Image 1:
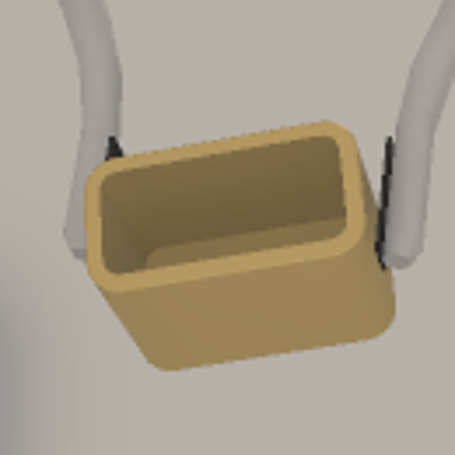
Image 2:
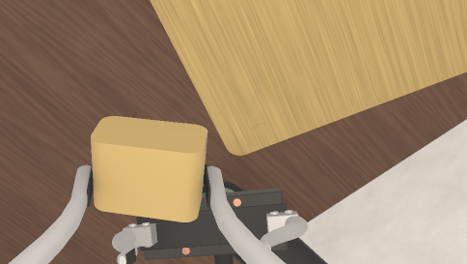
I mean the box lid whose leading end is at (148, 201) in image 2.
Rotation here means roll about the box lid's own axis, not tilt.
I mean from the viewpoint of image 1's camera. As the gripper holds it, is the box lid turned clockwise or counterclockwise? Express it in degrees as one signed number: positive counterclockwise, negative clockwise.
11

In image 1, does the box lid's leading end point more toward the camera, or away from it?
Toward

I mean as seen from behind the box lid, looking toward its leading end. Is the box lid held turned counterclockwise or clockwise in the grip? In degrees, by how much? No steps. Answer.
Clockwise, 11°
